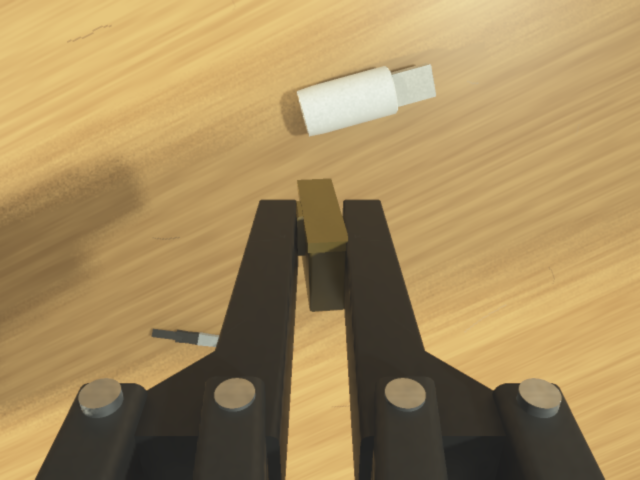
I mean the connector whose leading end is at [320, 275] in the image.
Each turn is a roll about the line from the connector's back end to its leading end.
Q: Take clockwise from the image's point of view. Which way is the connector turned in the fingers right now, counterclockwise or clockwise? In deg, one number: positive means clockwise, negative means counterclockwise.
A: -6.1
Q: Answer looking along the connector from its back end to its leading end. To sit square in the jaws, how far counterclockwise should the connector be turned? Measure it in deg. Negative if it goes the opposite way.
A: -6.1
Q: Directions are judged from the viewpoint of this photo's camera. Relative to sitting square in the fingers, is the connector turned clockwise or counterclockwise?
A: Counterclockwise
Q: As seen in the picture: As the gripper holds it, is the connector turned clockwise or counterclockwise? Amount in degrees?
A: Counterclockwise, 6.1 degrees
